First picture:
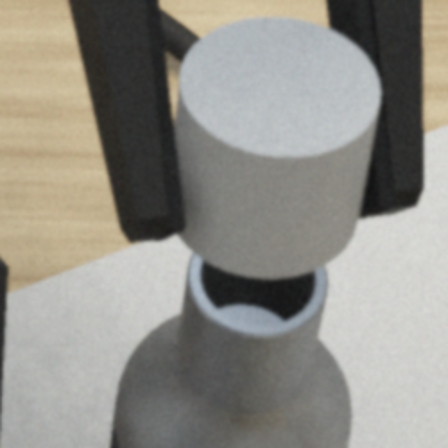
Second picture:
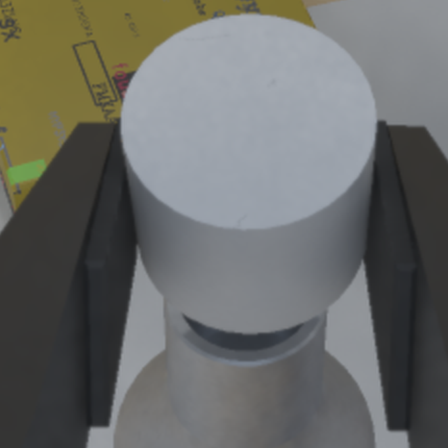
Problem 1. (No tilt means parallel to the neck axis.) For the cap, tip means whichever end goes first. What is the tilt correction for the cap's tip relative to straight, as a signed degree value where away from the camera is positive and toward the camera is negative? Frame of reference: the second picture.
-7.4°
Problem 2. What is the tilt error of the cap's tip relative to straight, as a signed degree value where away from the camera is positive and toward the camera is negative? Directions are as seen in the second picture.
+7.4°
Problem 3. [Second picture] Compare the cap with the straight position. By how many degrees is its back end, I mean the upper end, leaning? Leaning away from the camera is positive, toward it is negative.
-7.4°
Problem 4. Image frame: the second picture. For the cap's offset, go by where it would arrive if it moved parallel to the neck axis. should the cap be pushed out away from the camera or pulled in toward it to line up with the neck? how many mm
pushed out away from the camera, 1.1 mm
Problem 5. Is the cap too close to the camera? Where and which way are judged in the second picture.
Yes.
